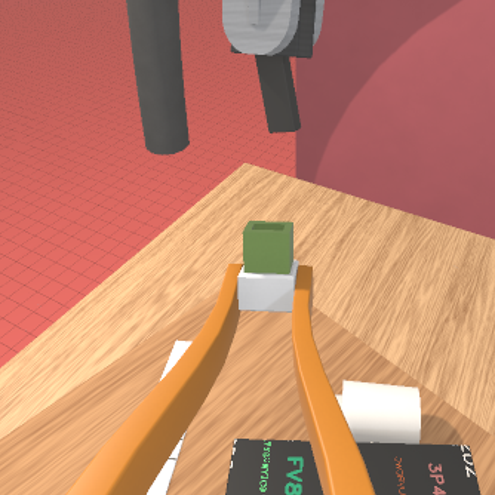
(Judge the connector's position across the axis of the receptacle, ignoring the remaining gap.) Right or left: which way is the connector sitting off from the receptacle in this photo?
right

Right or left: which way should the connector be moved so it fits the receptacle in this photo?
left

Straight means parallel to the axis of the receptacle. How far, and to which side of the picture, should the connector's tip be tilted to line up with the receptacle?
9° to the left

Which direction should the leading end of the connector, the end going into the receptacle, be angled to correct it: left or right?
left

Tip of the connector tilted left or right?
Right

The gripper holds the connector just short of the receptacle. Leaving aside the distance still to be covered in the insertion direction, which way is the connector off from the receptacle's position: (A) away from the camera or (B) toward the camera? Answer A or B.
A

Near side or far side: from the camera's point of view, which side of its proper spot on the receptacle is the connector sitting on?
Far side
